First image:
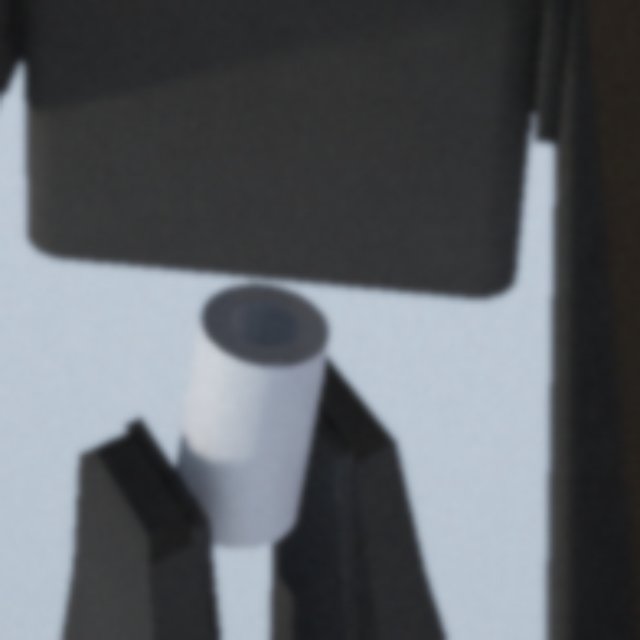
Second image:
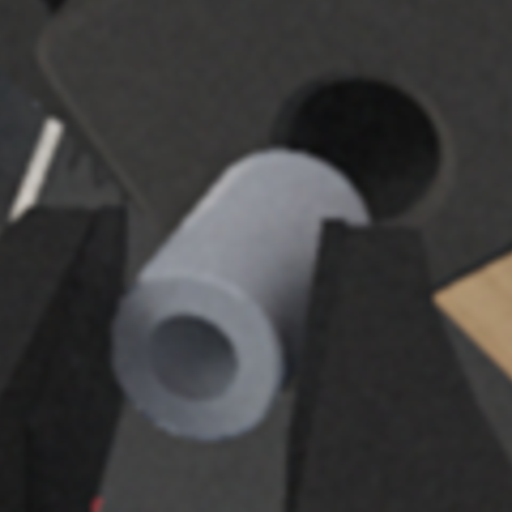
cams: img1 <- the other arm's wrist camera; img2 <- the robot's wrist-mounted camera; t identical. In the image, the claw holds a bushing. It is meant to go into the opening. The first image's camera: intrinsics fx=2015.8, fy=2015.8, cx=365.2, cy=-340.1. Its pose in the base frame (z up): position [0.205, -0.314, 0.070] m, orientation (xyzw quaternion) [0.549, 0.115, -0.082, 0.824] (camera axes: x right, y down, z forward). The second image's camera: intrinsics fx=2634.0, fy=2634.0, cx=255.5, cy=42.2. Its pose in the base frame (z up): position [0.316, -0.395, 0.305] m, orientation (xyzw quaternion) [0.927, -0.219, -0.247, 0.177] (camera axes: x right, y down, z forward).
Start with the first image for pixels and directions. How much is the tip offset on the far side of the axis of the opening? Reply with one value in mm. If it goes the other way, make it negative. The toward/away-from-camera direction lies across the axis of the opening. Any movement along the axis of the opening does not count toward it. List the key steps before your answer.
The first image: tip at (265, 324), opening at (281, 127)
The second image: tip at (289, 230), opening at (361, 157)
Let g be the gap along the axis, d the offset away from the first image's camera, and s the offset to the right in the first image
s ≈ -0.8 mm
In the first image it looks 15.2 mm out along the axis: 0.81 g - 0.58 d = 15.2
In the second image it looks 5.8 mm out along the axis: 0.42 g + 0.62 d - 0.66 s = 5.8
Solving: g = 16.7 mm, d = -2.8 mm
Answer: -2.8

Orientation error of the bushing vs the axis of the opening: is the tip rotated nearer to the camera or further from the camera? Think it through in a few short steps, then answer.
Tip at (265, 324)
10 mm back along its center line: (247, 427)
If it were straight, that would be at (261, 422)
The difference has a component of 6.1 px nearer to the camera
At about 9.11 px/mm, that's 6.1 / 9.11 = 0.7 mm
Its rear end leans asin(0.7 / 10) = 4° that way, so its tip points further from the camera
Answer: Further

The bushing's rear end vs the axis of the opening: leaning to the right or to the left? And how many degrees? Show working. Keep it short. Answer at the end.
Tip at (265, 324)
10 mm back along its center line: (247, 427)
If it were straight, that would be at (261, 422)
The difference has a component of 14.5 px to the left
At about 12.39 px/mm, that's 14.5 / 12.39 = 1.2 mm
Its rear end leans asin(1.2 / 10) = 7° that way, so its tip points to the right
Answer: 7 degrees left
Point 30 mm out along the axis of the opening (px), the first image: (270, 429)
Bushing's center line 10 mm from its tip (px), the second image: (237, 298)
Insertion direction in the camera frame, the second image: [0.19, -0.35, 0.92]
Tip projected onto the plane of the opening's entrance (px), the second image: (332, 127)
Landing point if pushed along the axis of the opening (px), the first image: (271, 148)
